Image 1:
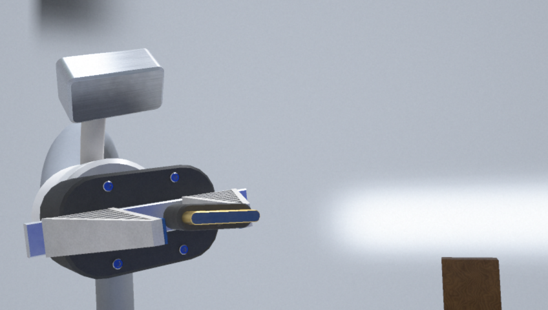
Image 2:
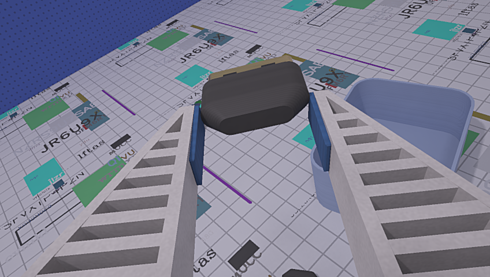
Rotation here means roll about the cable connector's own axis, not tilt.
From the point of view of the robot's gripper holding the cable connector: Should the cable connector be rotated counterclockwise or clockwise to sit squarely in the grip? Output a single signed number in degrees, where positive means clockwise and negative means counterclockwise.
7
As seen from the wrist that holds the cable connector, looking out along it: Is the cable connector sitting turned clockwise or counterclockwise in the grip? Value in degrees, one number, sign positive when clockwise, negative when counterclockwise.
-7
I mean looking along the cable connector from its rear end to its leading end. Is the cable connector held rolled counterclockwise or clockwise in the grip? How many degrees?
7° counterclockwise
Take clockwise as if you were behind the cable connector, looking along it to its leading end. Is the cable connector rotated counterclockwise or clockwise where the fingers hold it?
Counterclockwise
